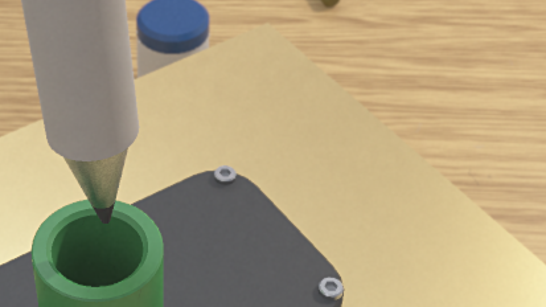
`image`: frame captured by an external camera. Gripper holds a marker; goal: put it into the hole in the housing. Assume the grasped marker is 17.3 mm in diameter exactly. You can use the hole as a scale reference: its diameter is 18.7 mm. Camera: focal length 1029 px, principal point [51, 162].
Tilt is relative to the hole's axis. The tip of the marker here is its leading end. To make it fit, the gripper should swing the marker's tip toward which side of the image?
Left

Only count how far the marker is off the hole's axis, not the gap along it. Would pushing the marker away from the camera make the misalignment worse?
Yes

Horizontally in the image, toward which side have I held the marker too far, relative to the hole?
The right.

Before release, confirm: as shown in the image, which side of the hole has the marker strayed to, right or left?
Right

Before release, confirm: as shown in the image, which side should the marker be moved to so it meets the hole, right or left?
Left

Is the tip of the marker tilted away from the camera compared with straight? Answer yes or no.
no

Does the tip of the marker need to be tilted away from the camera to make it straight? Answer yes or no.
yes

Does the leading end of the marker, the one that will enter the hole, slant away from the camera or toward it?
toward
